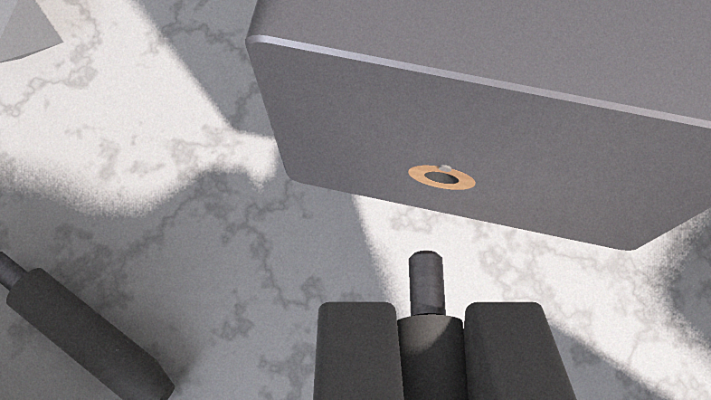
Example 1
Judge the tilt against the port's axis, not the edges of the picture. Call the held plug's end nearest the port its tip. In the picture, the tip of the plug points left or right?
left

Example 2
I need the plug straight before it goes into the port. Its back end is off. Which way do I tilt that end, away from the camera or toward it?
Away from the camera.

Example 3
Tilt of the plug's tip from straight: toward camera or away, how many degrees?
Away, 6°

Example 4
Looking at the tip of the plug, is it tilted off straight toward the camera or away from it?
Away
